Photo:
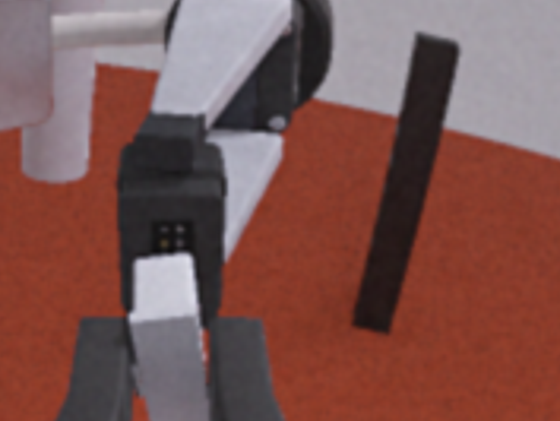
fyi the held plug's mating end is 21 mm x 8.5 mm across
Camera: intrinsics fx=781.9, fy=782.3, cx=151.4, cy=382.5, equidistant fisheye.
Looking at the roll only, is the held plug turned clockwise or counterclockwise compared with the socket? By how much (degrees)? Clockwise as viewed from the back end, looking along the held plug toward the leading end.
7° counterclockwise

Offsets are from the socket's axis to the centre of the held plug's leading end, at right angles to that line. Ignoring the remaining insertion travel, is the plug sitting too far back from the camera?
No.

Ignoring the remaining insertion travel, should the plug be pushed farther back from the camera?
Yes.

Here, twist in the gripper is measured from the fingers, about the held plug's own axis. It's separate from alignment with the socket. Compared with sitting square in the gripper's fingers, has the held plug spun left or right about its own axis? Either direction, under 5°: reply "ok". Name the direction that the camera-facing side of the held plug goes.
left

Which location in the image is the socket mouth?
[171, 267]

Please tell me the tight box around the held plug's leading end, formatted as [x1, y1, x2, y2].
[133, 252, 204, 364]

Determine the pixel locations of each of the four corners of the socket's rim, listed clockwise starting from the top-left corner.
[148, 219], [195, 219], [193, 312], [150, 312]

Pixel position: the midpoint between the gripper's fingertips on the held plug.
[170, 351]

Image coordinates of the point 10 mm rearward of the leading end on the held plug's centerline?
[172, 352]

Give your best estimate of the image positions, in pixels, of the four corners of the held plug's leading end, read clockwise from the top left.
[133, 259], [190, 252], [204, 358], [153, 364]

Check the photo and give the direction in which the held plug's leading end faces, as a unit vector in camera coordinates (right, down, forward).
[-0.01, -0.68, 0.74]

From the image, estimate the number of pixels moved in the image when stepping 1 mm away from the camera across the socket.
4.4

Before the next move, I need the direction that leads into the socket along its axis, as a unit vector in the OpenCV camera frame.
[0.01, -0.64, 0.77]

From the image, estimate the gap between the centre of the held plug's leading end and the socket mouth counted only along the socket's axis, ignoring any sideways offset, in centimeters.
2.85

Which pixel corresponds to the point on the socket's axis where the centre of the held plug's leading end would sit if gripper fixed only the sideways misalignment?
[173, 358]

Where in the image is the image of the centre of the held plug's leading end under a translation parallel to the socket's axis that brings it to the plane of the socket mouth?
[169, 225]
